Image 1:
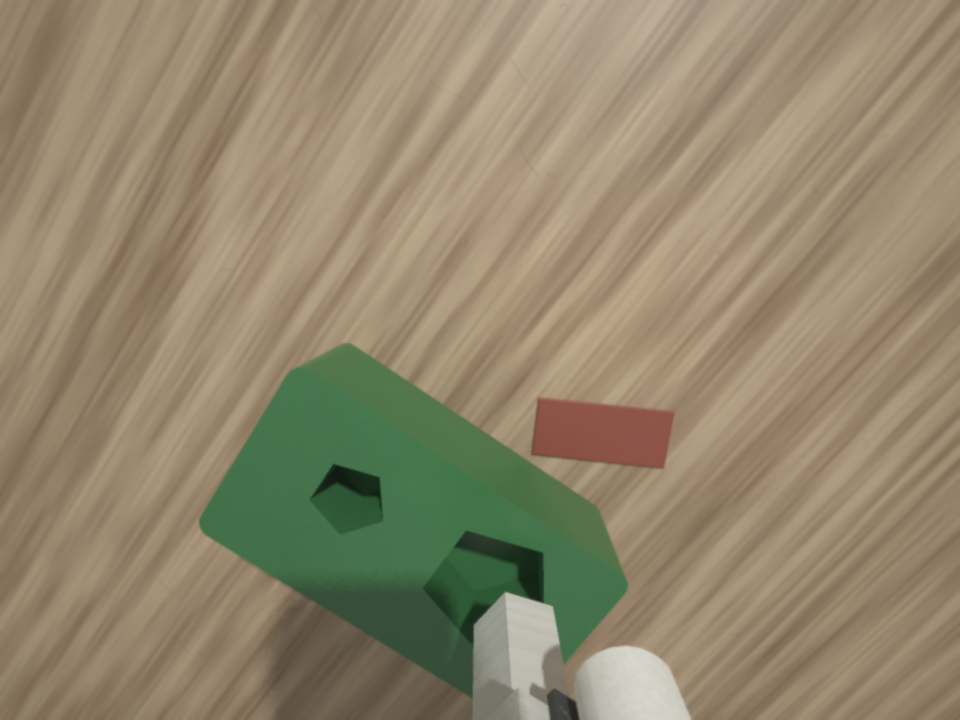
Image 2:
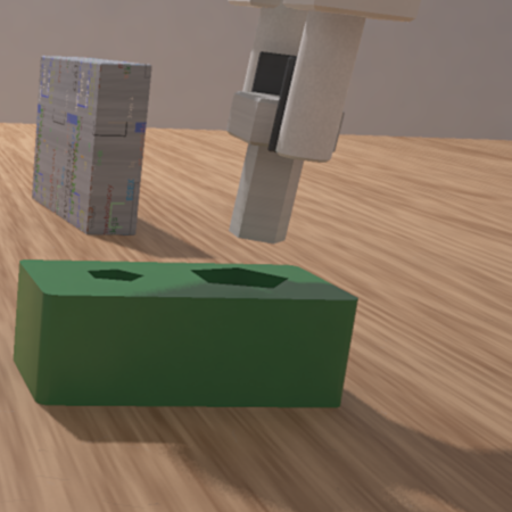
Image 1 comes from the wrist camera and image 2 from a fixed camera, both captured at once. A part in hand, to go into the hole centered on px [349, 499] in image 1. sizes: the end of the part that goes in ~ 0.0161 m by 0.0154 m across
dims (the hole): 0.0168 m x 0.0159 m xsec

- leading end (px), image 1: (516, 626)
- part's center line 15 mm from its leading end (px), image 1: (522, 695)
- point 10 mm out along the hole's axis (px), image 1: (333, 523)
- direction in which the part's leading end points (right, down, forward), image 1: [0.00, -0.28, 0.96]
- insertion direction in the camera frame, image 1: [0.04, -0.20, 0.98]
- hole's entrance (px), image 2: (114, 274)
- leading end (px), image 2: (256, 237)
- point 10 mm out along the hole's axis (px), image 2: (118, 240)
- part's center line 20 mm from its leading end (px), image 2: (272, 167)
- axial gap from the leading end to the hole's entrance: 11.2 mm
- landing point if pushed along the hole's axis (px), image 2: (251, 275)
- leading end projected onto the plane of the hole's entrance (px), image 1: (515, 589)
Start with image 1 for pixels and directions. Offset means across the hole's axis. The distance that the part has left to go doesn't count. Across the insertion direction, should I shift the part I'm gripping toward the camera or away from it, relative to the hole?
I should shift it toward the camera.
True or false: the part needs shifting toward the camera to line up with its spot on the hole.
True
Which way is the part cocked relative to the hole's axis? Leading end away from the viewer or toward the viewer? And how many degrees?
toward, 4°
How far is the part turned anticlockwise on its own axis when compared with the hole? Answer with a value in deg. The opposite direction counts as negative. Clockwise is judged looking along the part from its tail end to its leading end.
-4
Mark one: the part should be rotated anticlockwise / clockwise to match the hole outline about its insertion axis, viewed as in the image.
anticlockwise
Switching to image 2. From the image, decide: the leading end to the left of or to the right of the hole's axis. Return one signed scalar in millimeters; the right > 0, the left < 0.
38.5
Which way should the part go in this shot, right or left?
It should go left.
